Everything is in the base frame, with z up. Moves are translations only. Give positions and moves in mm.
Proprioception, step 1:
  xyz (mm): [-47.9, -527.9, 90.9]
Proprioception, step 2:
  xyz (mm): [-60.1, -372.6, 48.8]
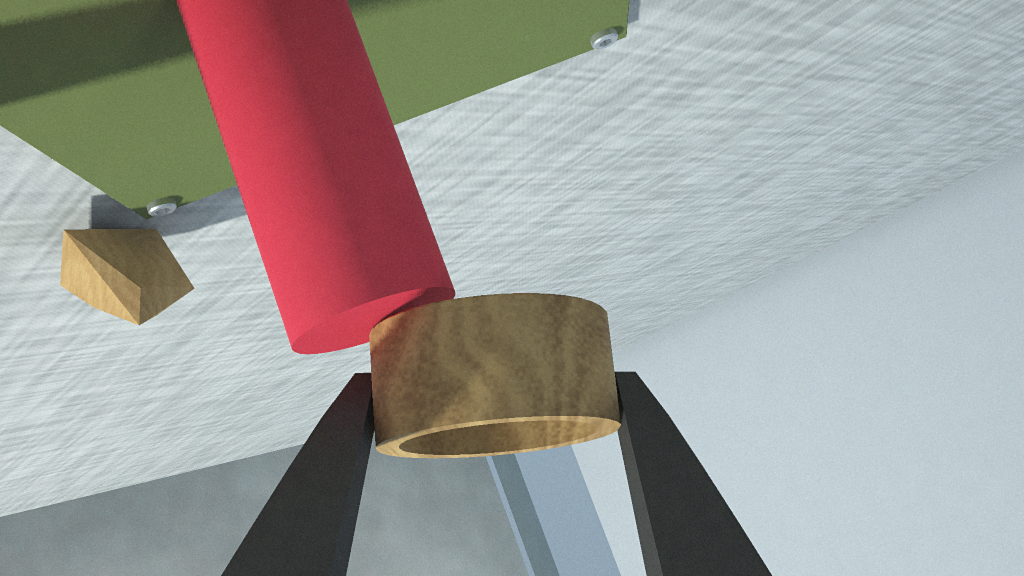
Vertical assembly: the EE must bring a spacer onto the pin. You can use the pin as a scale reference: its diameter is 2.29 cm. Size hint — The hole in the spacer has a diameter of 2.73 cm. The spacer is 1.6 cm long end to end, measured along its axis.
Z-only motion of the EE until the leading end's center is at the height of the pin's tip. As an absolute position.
[-60.1, -372.6, 44.3]
